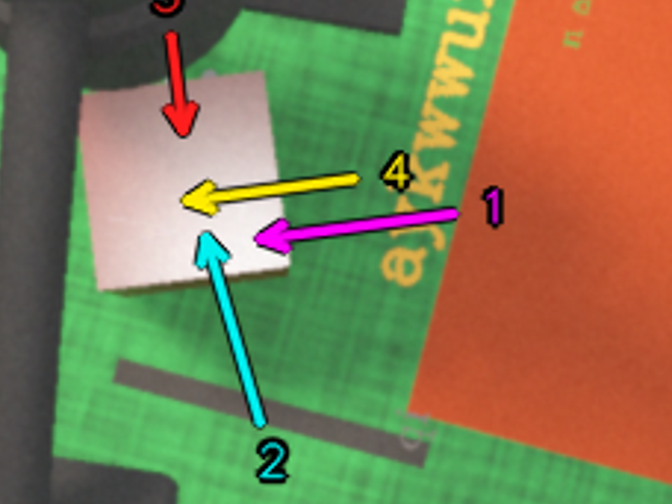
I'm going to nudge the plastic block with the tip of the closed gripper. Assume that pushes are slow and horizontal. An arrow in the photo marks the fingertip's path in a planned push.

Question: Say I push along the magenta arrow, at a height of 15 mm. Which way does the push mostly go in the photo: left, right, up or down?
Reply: left

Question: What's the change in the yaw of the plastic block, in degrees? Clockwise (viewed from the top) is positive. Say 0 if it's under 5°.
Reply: 20
